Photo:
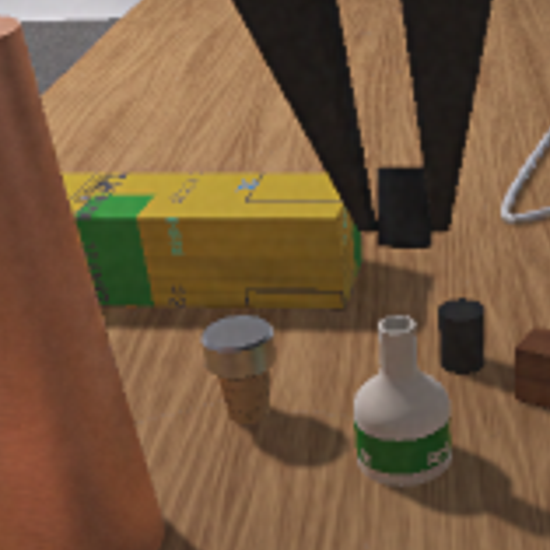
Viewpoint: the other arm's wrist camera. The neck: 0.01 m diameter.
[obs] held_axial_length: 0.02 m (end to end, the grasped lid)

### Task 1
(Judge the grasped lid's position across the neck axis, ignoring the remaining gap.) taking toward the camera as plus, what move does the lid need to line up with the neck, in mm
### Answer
+8.7 mm
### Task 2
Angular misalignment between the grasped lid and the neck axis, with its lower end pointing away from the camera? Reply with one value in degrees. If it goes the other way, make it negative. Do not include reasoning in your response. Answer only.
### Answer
-27.4
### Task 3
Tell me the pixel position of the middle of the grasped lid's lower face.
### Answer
(404, 246)
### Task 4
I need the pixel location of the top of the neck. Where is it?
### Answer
(396, 324)
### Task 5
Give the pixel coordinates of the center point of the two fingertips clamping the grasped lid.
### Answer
(404, 228)
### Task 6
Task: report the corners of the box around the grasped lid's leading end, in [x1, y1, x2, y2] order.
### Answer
[375, 245, 432, 248]
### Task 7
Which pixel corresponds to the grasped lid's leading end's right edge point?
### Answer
(432, 247)
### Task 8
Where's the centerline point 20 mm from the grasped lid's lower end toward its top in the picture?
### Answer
(405, 170)
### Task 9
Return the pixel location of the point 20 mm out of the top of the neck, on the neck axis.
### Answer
(392, 256)
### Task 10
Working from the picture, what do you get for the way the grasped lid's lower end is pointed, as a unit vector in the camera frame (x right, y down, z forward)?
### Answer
[-0.02, 1.00, 0.08]
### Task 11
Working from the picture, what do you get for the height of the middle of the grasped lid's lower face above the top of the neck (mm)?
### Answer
18.5 mm
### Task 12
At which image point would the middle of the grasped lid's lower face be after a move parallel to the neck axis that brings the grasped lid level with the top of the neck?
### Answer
(407, 308)
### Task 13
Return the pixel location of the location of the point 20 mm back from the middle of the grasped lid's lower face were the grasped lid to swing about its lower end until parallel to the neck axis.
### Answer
(400, 174)
